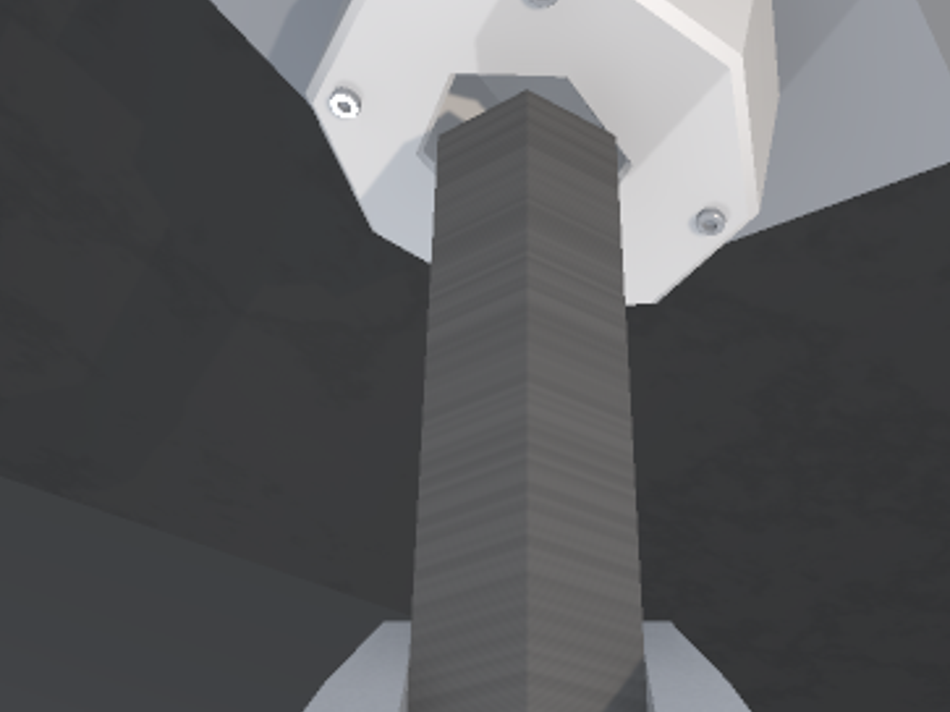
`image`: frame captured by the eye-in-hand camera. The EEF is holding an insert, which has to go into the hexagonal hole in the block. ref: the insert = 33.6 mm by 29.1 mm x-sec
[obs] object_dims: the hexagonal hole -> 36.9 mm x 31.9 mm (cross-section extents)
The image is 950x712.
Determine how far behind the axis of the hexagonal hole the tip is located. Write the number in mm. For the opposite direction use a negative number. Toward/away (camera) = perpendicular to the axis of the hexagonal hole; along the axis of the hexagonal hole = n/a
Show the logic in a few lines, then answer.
Tip at (527, 174), hexagonal hole at (521, 159)
Gap along the axis ≈ 6.3 mm
Pushed straight in, it lands at (534, 148)
Its miss has a component of 15.0 px toward the viewer
Scale that way ≈ 4.47 px/mm
Offset = 15.0 / 4.47 = 3.4 mm
Answer: -3.4
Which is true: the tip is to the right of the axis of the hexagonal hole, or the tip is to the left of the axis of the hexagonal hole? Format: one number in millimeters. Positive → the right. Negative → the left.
1.5
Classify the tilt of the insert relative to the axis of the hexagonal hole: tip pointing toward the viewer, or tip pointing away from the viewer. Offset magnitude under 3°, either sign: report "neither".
Away
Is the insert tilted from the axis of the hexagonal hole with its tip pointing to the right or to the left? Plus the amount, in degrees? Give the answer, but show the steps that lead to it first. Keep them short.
Tip at (527, 174)
50 mm back along its center line: (527, 403)
If it were straight, that would be at (459, 413)
The difference has a component of 61.0 px to the right
At about 6.62 px/mm, that's 61.0 / 6.62 = 9.2 mm
Its rear end leans asin(9.2 / 50) = 11° that way, so its tip points to the left
Answer: Left, 11°
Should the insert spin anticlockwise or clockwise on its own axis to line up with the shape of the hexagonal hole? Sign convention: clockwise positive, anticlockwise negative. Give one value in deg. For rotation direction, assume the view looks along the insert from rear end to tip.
23
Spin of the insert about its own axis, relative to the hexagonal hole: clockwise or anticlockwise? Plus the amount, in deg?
Anticlockwise, 23°
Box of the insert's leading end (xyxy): [444, 97, 609, 242]
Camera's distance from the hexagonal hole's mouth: 22.1 cm
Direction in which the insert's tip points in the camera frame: [0.00, -0.88, 0.48]
